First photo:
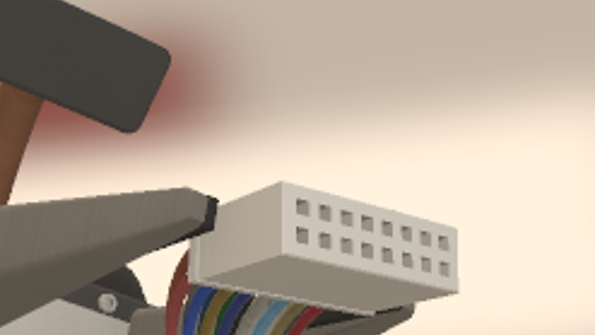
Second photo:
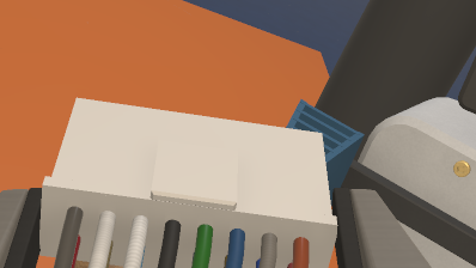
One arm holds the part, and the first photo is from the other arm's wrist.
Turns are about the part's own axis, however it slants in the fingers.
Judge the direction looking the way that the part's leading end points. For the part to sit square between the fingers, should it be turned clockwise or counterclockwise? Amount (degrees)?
9 degrees counterclockwise
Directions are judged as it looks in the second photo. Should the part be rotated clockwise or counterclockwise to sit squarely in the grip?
Counterclockwise
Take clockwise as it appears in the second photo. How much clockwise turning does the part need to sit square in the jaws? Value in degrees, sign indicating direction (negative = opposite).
-9
